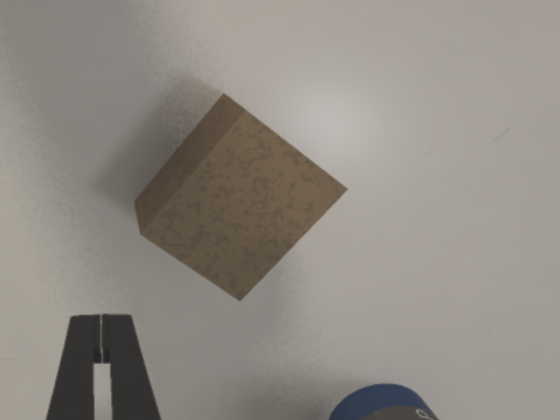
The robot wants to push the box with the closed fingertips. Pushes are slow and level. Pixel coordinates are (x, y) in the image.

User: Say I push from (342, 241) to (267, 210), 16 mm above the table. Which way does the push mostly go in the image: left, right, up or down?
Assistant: left

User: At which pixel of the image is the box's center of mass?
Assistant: (231, 195)

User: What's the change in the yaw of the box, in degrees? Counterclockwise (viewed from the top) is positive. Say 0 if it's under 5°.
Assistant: 0
